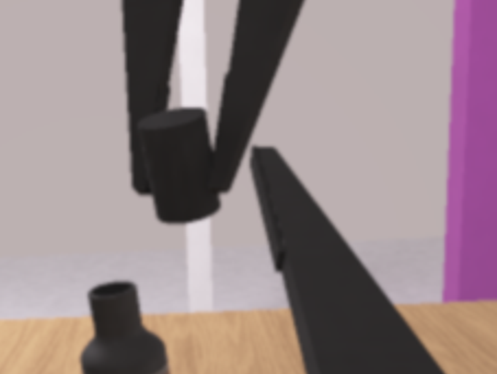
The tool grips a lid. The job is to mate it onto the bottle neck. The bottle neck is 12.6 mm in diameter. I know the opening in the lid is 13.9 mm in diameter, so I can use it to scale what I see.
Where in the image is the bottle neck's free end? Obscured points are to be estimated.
[111, 288]
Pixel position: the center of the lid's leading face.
[188, 211]
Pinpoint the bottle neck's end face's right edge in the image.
[136, 285]
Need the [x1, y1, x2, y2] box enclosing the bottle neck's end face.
[87, 280, 136, 297]
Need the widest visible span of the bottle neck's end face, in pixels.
50
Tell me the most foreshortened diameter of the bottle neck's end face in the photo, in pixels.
15
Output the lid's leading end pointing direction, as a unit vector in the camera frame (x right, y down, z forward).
[0.22, 0.88, 0.43]
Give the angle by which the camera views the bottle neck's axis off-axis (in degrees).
72
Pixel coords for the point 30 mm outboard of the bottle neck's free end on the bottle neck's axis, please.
[91, 171]
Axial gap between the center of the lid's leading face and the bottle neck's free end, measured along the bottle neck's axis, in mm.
8.5 mm
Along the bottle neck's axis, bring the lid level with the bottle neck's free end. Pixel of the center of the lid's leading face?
[192, 239]
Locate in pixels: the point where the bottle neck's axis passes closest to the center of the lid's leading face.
[106, 256]
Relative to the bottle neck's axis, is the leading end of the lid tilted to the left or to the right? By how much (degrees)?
3° right
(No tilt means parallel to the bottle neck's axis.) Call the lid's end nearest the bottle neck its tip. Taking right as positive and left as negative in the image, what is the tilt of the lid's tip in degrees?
3°
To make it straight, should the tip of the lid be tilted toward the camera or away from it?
The tip should be tilted 8° toward the camera.
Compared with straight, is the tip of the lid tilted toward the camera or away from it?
The tip is tilted 8° away from the camera.
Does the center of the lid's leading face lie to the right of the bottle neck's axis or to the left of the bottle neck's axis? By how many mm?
23.4 mm right
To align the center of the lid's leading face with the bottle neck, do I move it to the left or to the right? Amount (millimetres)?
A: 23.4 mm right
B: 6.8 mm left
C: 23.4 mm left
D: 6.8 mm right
C
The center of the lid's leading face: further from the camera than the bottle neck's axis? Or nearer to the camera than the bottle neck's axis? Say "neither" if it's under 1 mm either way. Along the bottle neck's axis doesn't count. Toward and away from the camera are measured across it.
Further
